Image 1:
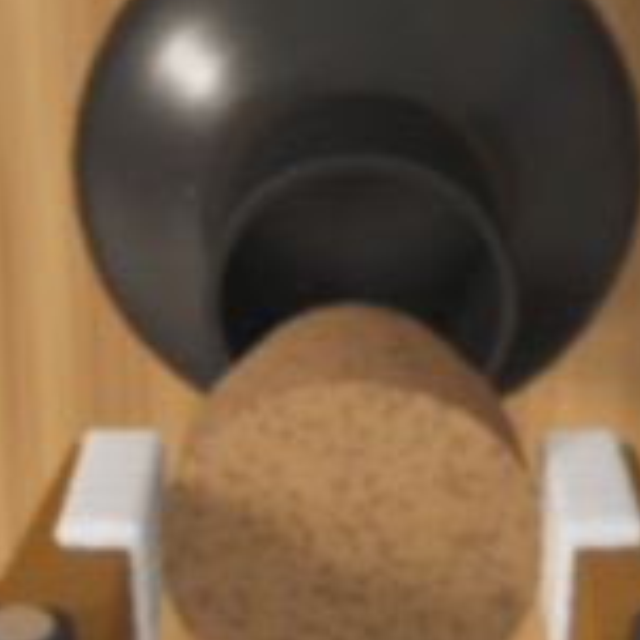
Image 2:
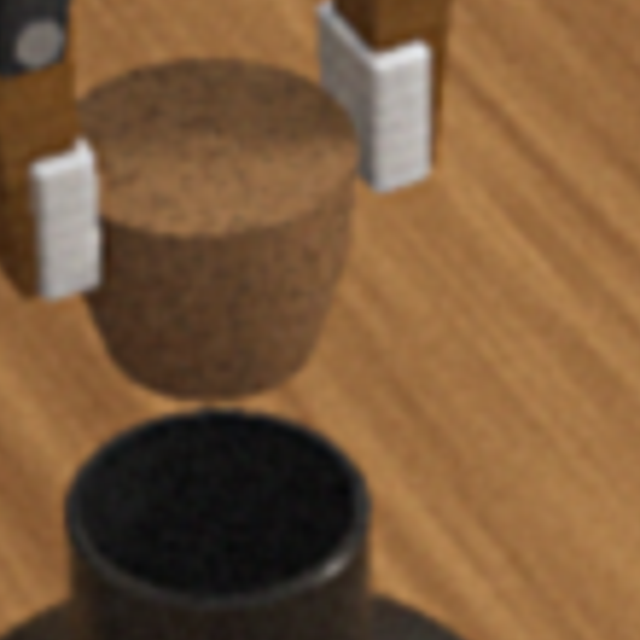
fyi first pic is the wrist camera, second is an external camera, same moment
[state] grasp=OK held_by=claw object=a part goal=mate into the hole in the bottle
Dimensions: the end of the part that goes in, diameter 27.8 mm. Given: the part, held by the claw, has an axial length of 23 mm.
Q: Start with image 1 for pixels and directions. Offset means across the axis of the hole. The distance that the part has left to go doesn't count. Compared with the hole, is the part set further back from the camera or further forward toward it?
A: Further back
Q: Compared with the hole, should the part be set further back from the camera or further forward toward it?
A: Further forward
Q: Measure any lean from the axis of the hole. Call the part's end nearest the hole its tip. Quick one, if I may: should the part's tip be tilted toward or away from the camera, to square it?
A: Away
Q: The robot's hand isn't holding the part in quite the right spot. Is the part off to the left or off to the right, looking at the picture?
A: It's off to the left.
